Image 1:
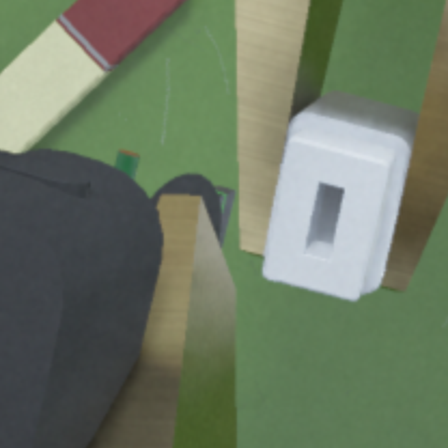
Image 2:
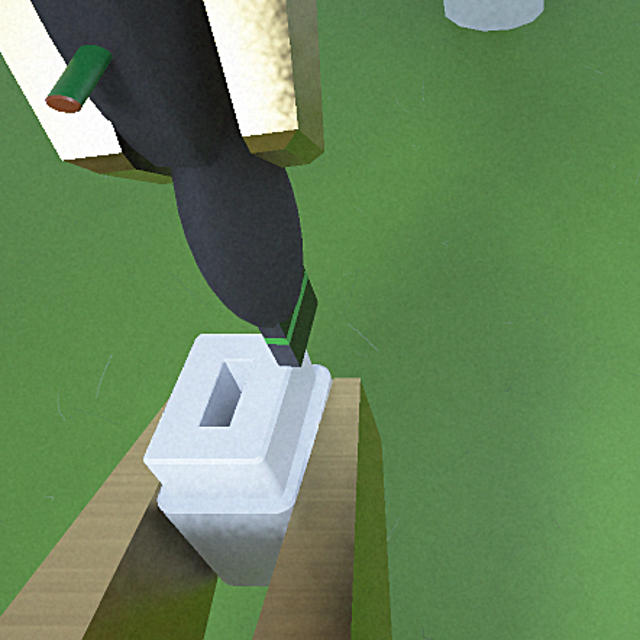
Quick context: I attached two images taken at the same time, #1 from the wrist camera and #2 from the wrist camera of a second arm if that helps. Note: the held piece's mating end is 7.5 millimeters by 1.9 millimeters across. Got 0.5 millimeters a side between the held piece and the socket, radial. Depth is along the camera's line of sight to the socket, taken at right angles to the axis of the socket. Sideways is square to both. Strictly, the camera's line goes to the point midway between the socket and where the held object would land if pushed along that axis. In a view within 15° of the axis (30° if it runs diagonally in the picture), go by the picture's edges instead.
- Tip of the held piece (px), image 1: [219, 221]
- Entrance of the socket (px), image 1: [324, 221]
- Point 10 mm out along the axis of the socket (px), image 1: [303, 248]
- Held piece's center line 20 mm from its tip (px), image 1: [148, 258]
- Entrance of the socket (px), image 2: [226, 391]
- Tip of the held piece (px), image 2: [299, 334]
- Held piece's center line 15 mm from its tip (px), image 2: [240, 206]
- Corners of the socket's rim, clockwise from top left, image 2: [224, 359], [252, 359], [229, 425], [198, 425]
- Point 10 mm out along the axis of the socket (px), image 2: [184, 318]
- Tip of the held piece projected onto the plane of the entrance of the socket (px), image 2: [321, 389]
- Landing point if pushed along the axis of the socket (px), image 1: [240, 202]
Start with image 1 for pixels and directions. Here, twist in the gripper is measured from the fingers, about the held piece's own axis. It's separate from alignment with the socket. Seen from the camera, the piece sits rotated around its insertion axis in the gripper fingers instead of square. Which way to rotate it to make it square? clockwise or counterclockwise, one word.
counterclockwise
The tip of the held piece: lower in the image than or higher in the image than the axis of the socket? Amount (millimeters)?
2 mm higher
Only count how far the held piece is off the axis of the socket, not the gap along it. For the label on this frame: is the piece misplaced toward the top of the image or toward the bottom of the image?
Top
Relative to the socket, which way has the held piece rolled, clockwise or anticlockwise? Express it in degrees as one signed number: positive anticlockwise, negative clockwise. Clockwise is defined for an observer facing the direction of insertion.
-1.7
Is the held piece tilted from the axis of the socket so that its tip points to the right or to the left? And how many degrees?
0.8 deg left
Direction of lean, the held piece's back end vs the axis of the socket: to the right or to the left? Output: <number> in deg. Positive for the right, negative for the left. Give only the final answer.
0.8
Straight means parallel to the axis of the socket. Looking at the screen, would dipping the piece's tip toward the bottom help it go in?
No
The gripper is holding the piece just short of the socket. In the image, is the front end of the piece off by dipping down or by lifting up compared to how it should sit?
down
